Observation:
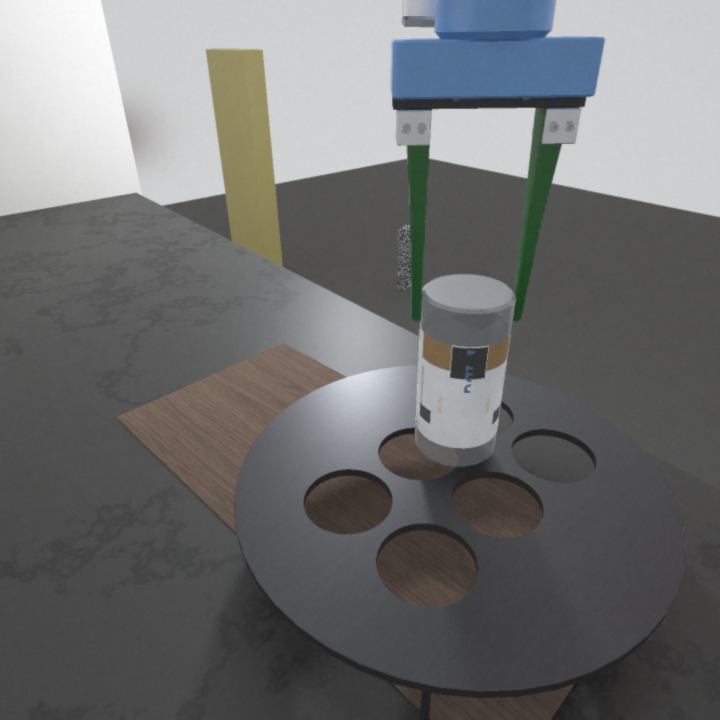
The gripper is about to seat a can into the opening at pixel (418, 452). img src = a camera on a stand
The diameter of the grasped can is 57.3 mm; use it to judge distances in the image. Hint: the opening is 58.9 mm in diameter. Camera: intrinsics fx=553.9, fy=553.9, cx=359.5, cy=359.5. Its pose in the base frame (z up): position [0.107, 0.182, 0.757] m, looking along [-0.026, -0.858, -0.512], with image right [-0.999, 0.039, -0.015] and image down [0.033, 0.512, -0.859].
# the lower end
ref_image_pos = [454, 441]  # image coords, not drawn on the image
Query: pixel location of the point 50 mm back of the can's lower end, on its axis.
[459, 384]
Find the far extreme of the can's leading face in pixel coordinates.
[454, 419]
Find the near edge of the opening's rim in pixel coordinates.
[415, 480]
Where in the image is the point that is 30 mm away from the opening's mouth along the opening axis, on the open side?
[420, 419]
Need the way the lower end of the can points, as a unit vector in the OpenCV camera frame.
[0.01, 0.86, 0.51]
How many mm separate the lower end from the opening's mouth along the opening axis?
7 mm
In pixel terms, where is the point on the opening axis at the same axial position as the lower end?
[418, 444]
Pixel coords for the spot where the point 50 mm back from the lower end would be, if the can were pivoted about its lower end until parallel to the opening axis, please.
[459, 384]
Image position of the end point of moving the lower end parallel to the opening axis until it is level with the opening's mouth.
[453, 449]
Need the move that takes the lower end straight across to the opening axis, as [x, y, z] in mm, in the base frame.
[26.2, 1.6, 0.0]
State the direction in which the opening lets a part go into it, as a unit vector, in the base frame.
[0.00, 0.00, -1.00]
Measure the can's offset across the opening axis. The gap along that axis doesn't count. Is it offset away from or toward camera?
Away
